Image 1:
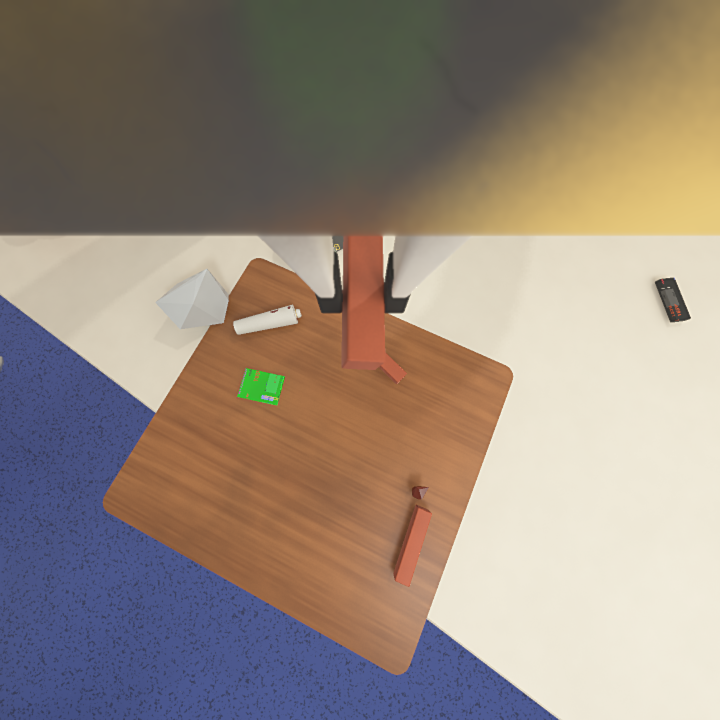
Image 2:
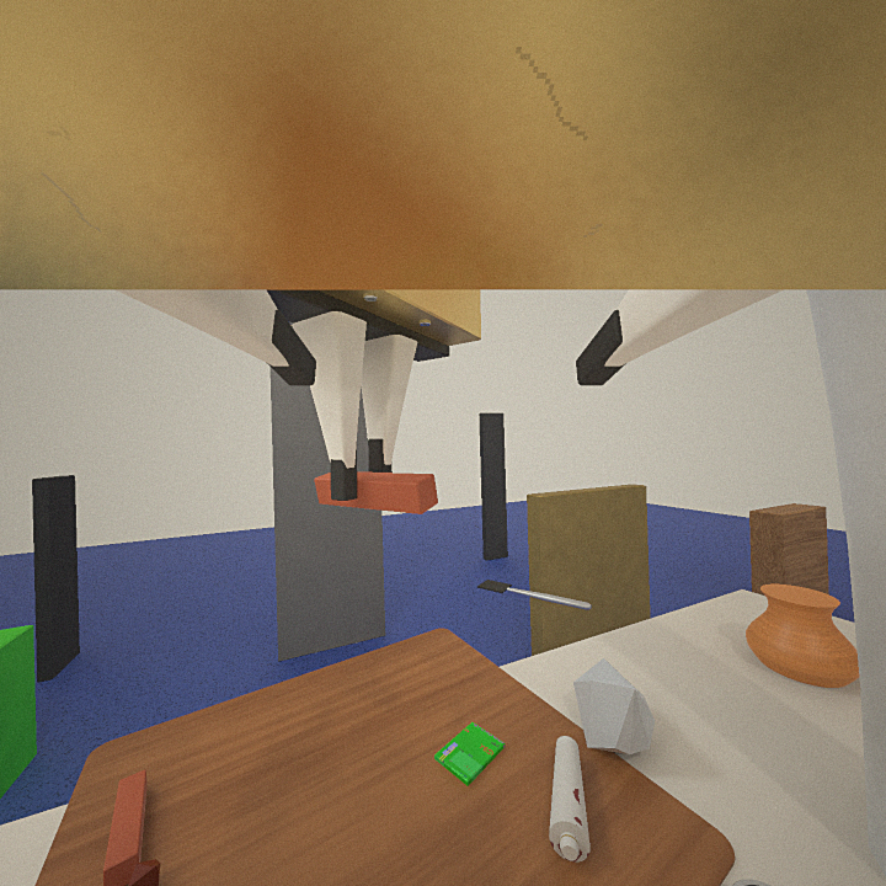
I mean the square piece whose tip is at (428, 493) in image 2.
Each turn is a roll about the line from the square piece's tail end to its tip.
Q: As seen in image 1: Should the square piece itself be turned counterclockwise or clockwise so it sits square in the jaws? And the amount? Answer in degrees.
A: 12.4 degrees counterclockwise
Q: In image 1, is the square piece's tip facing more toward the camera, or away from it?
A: away
